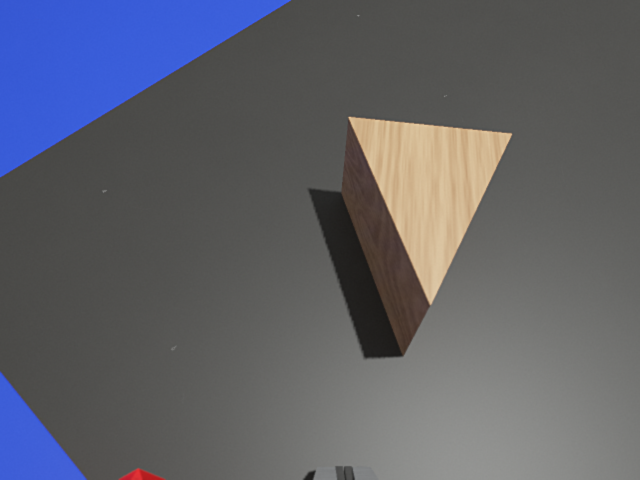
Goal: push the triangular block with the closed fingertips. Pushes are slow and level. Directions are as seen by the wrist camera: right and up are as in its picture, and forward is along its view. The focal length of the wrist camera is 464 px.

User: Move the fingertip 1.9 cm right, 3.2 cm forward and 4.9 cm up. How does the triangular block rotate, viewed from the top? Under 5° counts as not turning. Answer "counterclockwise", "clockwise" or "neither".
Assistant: counterclockwise

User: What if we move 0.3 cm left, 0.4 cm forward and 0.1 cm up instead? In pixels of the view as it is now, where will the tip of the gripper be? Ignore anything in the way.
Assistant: (333, 462)
